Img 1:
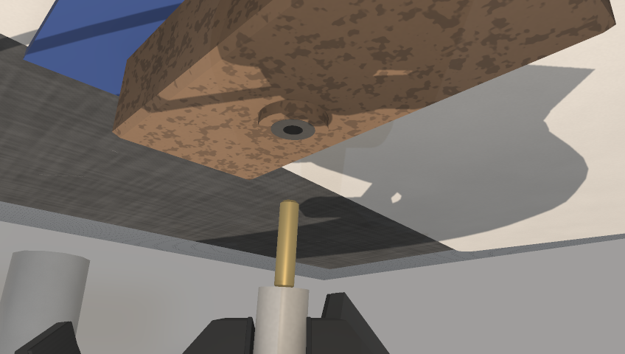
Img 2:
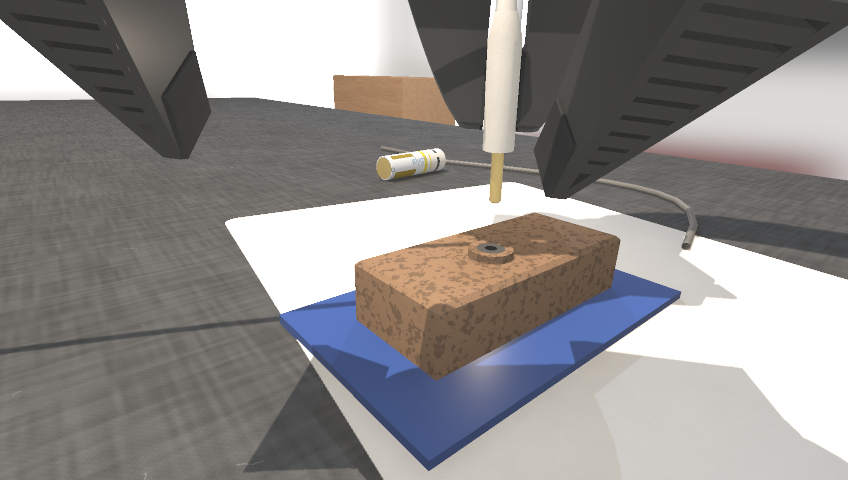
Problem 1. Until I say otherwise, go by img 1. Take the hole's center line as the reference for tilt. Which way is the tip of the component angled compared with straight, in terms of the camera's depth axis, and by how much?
Toward the camera, 4°
